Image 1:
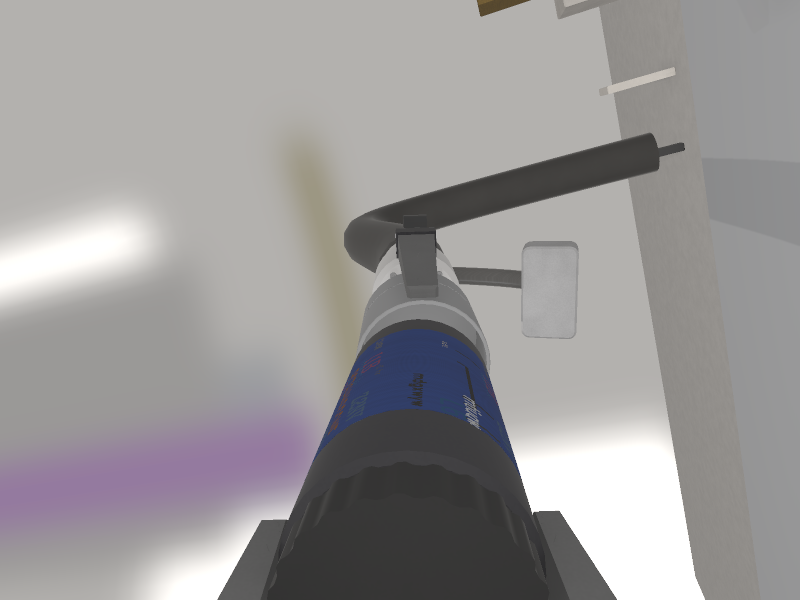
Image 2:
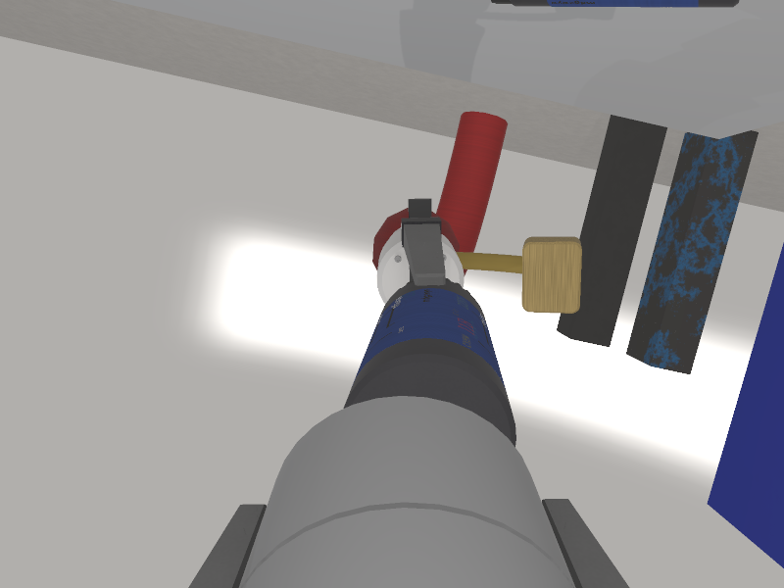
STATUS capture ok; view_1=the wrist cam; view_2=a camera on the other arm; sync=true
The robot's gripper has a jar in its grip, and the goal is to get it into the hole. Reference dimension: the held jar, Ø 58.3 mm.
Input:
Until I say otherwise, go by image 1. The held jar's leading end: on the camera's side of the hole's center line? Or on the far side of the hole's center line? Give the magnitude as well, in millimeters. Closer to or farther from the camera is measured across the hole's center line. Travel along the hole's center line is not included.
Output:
8.2 mm to the camera's side

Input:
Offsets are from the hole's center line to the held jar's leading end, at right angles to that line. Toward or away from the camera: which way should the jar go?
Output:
Away from the camera

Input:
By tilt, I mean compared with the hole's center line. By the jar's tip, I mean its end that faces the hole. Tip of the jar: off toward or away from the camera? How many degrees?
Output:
Away, 5°

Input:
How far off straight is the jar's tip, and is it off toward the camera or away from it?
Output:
5°, away from the camera

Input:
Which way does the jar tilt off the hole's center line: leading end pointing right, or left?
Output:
right

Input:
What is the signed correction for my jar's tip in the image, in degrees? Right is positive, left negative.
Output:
-3°

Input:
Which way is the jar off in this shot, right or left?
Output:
It's off to the left.
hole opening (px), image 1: (422, 365)
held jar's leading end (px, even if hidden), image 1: (419, 384)
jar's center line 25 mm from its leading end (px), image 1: (418, 407)
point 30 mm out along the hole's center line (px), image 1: (425, 391)
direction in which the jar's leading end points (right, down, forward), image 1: [0.05, -0.20, 0.98]
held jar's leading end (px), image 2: (426, 440)
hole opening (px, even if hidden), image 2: (403, 514)
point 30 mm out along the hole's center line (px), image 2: (402, 449)
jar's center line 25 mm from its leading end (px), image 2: (428, 407)
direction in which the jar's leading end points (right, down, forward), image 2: [-0.09, 0.23, -0.97]
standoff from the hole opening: 40.1 mm
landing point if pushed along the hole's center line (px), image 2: (435, 524)
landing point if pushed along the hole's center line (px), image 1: (416, 350)

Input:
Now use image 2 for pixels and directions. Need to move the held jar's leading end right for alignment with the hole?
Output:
no

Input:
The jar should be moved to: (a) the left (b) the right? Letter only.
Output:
a
